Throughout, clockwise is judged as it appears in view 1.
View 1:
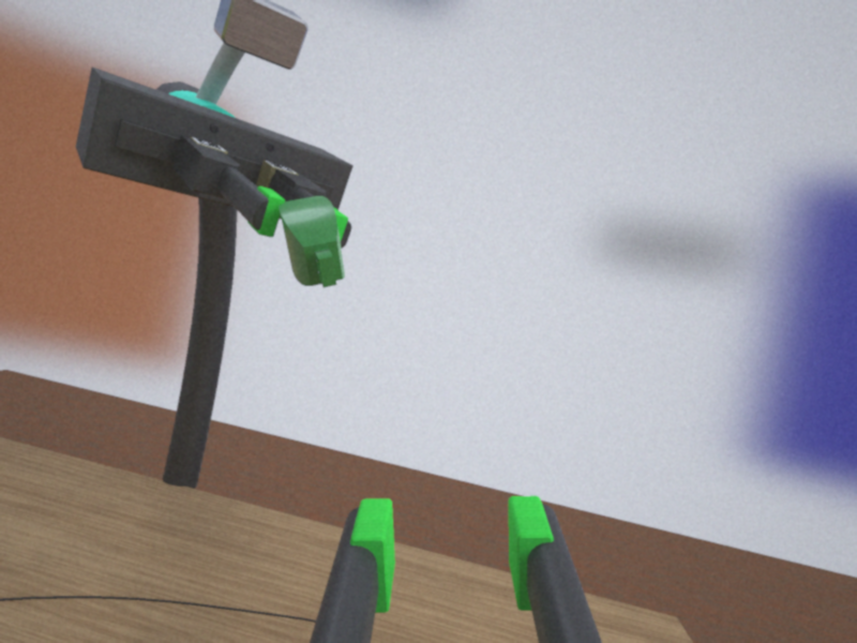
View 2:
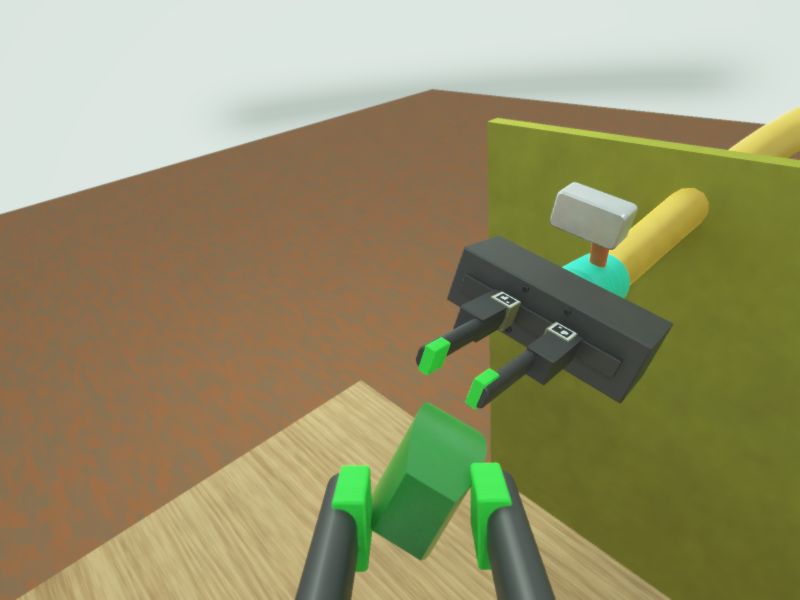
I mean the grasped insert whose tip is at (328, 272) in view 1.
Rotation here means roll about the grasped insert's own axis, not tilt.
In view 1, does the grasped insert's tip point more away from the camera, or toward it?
toward

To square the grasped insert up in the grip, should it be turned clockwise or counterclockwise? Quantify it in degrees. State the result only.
clockwise, 29.9 degrees

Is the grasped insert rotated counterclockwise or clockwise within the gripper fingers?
counterclockwise
